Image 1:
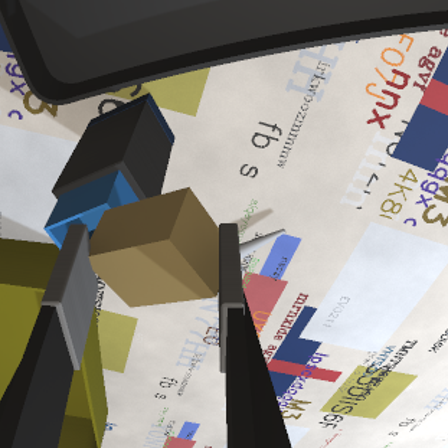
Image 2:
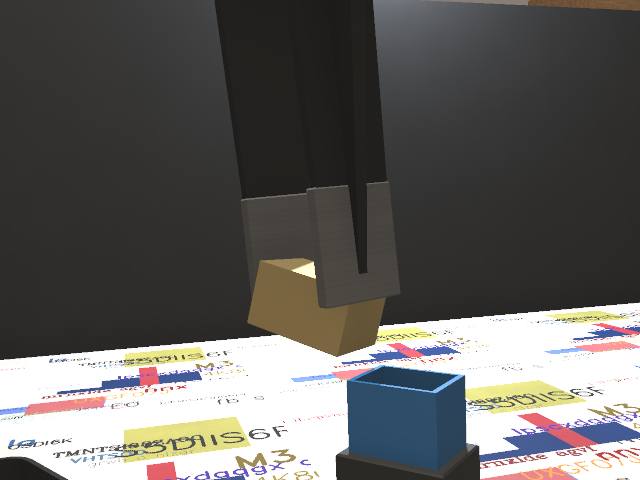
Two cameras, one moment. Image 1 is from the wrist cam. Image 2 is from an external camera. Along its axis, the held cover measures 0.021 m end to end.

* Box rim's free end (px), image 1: (89, 237)
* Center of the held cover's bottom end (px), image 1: (167, 226)
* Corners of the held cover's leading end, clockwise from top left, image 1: (105, 209), (189, 186), (231, 244), (149, 259)
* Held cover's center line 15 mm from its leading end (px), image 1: (153, 262)
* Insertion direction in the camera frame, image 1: [0.06, -0.65, 0.76]
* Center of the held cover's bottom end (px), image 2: (311, 334)
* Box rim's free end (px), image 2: (406, 377)
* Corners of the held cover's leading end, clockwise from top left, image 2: (247, 323), (290, 314), (374, 345), (337, 357)
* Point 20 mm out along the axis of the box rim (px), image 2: (404, 311)
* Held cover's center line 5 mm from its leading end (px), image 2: (315, 319)
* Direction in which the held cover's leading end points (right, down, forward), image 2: [-0.21, 0.97, 0.13]
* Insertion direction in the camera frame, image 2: [0.03, 1.00, 0.06]
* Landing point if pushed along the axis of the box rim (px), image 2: (313, 365)
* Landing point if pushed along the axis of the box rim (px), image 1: (170, 208)

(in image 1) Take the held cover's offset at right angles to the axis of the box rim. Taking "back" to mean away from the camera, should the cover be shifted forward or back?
back

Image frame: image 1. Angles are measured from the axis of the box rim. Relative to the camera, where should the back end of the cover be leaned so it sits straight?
Toward the camera

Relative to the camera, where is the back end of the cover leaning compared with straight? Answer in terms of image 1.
Away from the camera

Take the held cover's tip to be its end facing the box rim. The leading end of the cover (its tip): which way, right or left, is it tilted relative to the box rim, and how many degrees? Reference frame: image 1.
Right, 7°

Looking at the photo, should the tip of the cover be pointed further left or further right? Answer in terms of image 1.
It should be pointed further left.

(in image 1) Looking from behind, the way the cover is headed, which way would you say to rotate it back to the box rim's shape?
Clockwise.

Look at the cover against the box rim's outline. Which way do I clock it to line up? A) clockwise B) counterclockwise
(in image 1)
A

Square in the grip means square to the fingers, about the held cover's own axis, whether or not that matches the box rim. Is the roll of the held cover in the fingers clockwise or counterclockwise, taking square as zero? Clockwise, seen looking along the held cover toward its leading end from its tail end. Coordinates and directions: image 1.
Counterclockwise

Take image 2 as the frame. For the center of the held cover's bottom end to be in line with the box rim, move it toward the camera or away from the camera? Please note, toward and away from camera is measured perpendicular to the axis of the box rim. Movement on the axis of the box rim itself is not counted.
Toward

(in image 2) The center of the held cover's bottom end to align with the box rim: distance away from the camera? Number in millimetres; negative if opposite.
-17.5
